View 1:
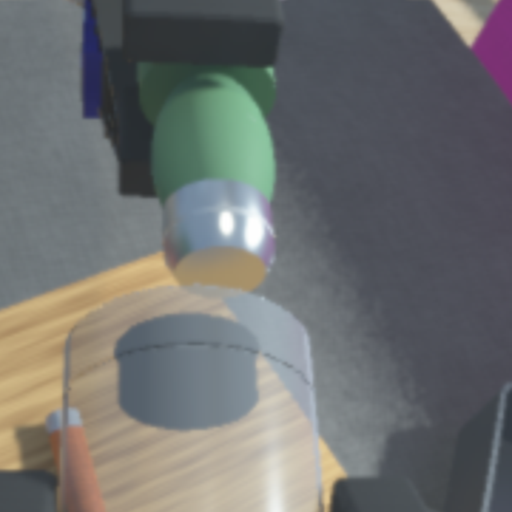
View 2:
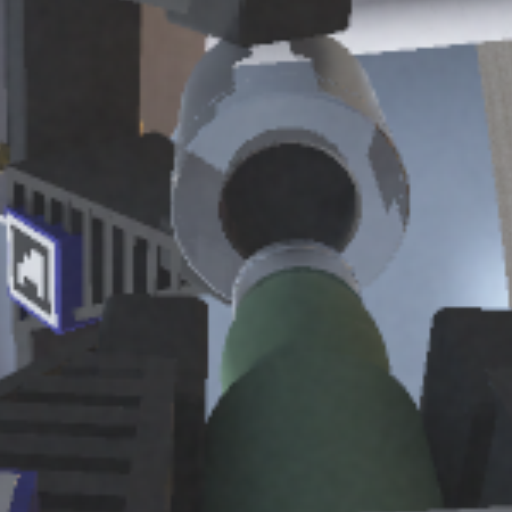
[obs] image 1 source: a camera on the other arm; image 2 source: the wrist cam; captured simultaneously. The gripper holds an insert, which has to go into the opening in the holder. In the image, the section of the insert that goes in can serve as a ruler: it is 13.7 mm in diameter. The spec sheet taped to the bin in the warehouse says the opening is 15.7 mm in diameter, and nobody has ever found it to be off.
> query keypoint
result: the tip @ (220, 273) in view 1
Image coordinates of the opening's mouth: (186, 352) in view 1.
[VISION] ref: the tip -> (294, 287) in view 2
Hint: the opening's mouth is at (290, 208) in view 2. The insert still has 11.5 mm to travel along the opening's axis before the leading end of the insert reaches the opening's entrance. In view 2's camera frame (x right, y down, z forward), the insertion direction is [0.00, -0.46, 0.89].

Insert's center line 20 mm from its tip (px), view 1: (212, 151)
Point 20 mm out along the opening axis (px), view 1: (181, 216)
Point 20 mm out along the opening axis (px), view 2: (301, 285)
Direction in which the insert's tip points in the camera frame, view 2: [0.00, -0.46, 0.89]
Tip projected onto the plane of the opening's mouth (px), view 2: (289, 243)
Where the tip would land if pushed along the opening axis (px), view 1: (225, 354)
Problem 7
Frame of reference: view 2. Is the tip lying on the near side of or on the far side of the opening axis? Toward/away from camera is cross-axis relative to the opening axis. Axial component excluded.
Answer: Far side
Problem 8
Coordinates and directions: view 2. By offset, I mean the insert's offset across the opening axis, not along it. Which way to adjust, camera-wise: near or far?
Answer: Near.
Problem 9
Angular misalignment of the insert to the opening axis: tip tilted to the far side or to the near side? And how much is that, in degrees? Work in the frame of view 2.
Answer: 0 degrees
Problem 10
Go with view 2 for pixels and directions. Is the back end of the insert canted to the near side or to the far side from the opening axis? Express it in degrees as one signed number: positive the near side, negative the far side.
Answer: 0
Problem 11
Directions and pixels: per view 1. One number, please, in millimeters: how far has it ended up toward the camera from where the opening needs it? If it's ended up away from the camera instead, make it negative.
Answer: -1 mm
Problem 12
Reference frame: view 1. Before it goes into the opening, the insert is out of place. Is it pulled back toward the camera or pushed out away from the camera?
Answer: Pushed out
